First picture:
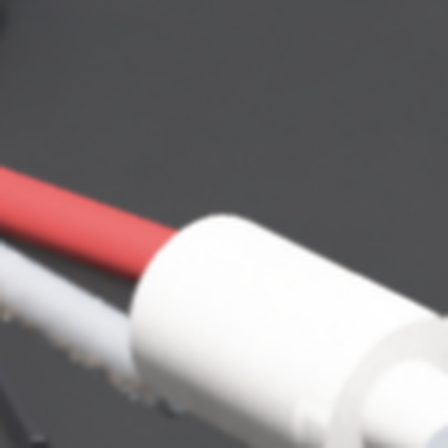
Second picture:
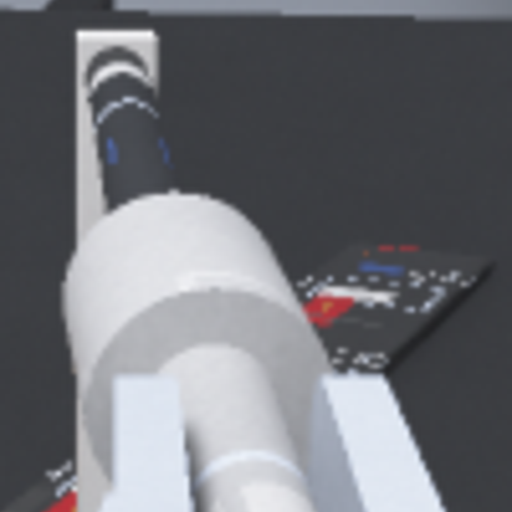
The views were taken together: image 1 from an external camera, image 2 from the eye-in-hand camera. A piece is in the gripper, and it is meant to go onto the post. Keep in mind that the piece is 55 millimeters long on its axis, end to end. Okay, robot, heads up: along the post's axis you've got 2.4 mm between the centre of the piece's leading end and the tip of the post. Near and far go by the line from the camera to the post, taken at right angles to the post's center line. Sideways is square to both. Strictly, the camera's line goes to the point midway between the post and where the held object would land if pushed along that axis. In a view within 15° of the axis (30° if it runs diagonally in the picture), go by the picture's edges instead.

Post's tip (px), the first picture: [186, 389]
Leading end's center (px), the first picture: [199, 306]
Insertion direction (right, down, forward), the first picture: [-0.61, -0.34, 0.72]
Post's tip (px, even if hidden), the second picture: [187, 401]
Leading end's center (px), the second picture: [172, 297]
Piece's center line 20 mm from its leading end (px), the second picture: [207, 396]
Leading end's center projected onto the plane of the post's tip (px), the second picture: [169, 287]
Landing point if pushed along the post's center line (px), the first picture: [180, 295]
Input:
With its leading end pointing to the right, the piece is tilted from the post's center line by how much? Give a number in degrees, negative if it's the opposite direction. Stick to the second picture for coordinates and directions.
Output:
-2.1
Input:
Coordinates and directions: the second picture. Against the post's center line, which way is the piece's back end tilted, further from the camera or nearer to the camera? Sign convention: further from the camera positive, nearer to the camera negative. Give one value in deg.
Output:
0.9
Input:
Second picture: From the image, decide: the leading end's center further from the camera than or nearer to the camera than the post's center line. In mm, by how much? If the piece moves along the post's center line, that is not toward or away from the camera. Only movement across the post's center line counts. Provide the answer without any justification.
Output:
8.5 mm nearer
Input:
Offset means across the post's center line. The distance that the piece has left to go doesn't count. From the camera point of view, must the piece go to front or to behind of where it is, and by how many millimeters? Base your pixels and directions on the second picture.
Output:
To behind, 8.5 mm
